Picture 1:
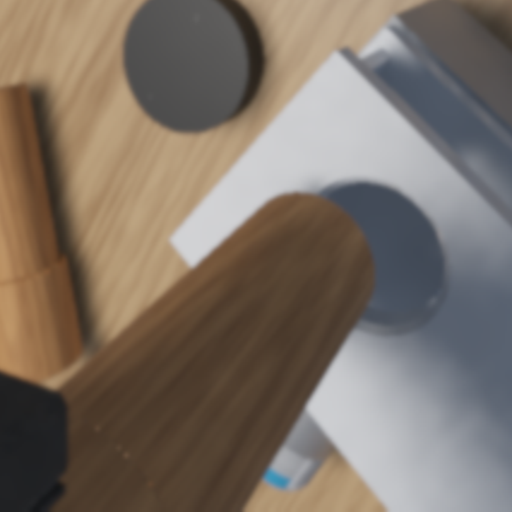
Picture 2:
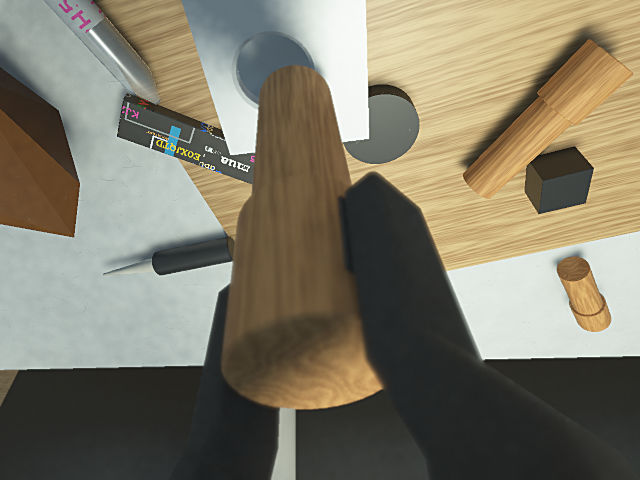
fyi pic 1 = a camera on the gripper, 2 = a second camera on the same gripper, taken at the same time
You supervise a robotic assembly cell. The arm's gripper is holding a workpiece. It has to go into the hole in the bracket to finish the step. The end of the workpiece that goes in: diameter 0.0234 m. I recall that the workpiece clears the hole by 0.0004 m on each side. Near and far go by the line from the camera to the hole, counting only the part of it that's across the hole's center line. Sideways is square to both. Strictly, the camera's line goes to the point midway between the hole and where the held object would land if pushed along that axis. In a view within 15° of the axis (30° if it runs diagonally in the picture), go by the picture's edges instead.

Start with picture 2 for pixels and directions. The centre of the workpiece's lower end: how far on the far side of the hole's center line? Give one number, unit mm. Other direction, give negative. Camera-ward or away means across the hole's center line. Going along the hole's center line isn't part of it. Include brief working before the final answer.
Picture 2: tip at (295, 102), hole at (273, 75)
Picture 1: tip at (307, 260), hole at (371, 255)
Let g be the gap along the axis, d the offset away from picture 2's camera, and s the offset to the right in picture 2
s ≈ 7.2 mm
In picture 2 it looks 7.0 mm out along the axis: 0.4 g + 0.91 d - 0.06 s = 7.0
In picture 1 it looks 7.5 mm out along the axis: 0.49 g - 0.28 d + 0.83 s = 7.5
Solving: g = 6.2 mm, d = 5.4 mm
Final answer: 5.4
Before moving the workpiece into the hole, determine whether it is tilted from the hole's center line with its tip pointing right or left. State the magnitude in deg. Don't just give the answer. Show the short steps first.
Tip at (295, 102)
50 mm back along its center line: (302, 198)
If it were straight, that would be at (296, 204)
The difference has a component of 6.0 px right
At about 4.31 px/mm, that's 6.0 / 4.31 = 1.4 mm
Its back end leans asin(1.4 / 50) = 2° that way, so its tip points left
Final answer: left, 2°
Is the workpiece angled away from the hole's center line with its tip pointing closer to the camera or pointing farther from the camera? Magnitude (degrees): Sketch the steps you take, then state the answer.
If it were straight, the workpiece would be seen about 27° from end-on
It's seen about 25° from end-on
Its back end leans 27 - 25 = 2° closer to the camera, so its tip points farther from the camera
Final answer: farther, 2°
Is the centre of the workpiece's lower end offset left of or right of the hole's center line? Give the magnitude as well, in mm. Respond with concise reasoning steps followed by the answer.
Tip at (295, 102), hole at (273, 75)
Gap along the axis ≈ 6.2 mm
Pushed straight in, it lands at (295, 93)
Its miss has a component of 22.4 px right
Scale that way ≈ 3.1 px/mm
Offset = 22.4 / 3.1 = 7.2 mm
Final answer: right, 7.2 mm
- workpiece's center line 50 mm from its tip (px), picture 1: (132, 470)
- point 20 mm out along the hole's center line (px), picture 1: (329, 310)
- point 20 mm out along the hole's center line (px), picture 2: (271, 106)
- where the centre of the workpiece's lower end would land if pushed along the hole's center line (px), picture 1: (321, 246)
